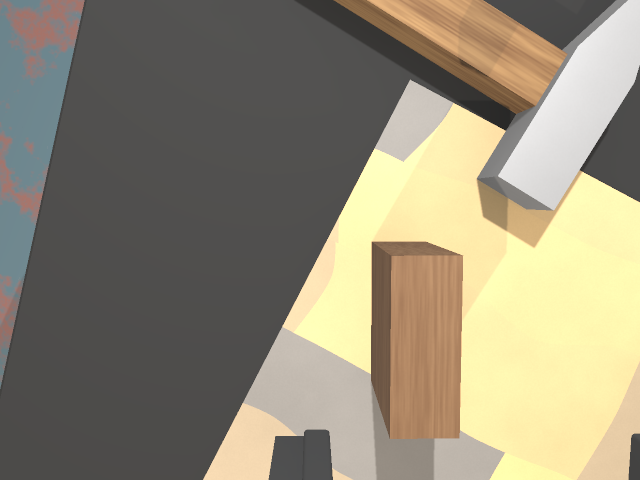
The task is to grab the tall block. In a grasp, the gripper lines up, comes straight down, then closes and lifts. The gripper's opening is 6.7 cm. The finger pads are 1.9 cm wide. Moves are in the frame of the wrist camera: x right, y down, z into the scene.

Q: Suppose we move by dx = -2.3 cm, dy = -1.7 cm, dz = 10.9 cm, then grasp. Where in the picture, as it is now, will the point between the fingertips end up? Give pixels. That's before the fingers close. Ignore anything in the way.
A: [348, 322]

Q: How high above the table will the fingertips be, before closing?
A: 2.3 cm

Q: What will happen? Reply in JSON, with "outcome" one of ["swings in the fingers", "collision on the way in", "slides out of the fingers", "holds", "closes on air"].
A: {"outcome": "collision on the way in"}

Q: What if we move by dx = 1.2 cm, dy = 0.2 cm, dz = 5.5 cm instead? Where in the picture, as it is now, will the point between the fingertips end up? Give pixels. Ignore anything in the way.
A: [462, 406]

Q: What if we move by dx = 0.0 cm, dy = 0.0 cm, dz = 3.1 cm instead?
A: [445, 428]
